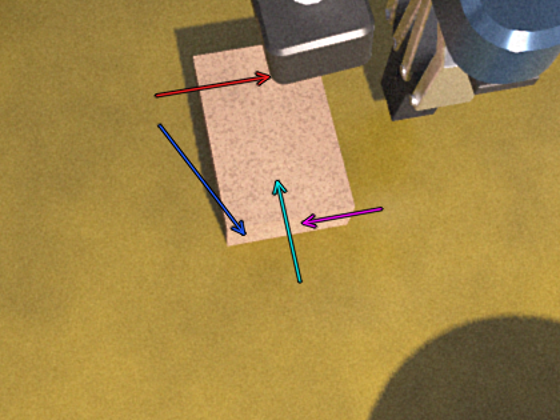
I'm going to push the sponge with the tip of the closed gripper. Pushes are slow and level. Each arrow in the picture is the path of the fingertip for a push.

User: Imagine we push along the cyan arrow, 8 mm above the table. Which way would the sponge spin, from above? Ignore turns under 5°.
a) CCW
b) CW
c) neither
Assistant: c
